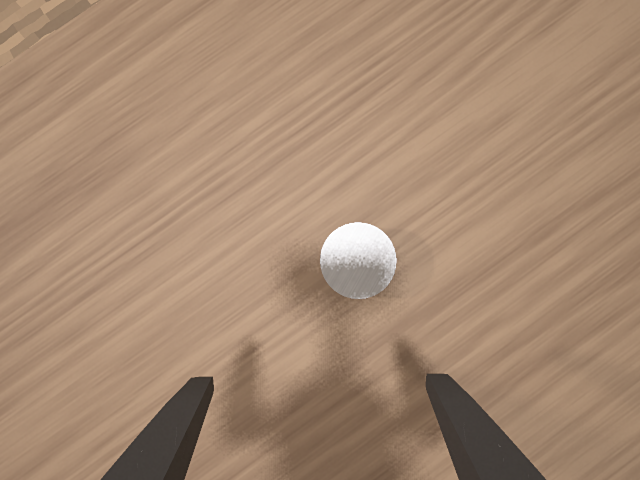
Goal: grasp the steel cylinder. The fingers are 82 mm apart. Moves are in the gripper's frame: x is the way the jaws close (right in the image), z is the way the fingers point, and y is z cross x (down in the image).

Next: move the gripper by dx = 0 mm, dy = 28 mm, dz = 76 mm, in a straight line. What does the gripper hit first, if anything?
Nothing
